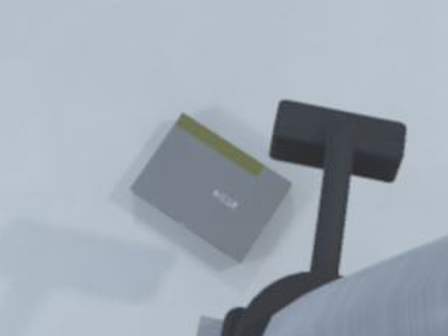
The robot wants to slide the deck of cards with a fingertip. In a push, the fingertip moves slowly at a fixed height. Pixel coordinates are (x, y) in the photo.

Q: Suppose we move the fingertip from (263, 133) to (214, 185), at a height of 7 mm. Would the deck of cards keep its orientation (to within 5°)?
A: Yes
